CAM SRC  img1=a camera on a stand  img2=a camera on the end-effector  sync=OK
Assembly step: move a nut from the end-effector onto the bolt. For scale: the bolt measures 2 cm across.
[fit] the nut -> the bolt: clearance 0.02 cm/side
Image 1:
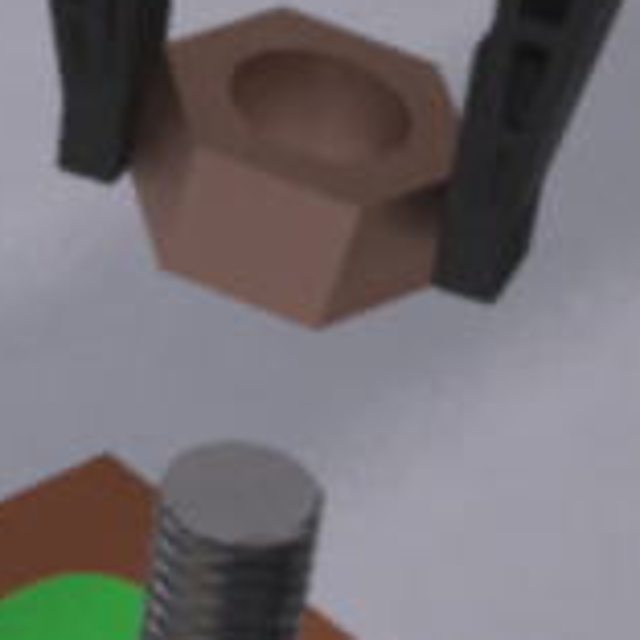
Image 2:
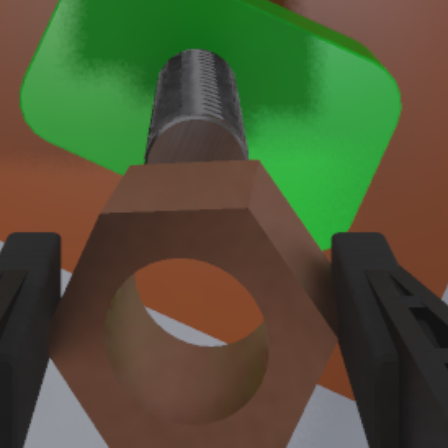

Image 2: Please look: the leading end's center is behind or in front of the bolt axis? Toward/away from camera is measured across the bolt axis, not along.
Behind
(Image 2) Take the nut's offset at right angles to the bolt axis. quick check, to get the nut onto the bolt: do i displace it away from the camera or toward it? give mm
toward the camera, 2 mm
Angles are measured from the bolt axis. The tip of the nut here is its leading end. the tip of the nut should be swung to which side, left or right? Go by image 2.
left
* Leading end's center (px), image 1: (278, 226)
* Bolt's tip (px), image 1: (242, 487)
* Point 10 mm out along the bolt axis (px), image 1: (253, 419)
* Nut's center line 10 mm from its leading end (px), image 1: (303, 155)
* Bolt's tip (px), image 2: (196, 168)
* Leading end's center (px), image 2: (204, 274)
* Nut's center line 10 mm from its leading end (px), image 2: (194, 311)
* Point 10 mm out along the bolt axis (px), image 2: (196, 190)
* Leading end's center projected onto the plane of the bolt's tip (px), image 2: (202, 180)
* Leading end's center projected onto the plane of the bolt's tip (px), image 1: (240, 475)
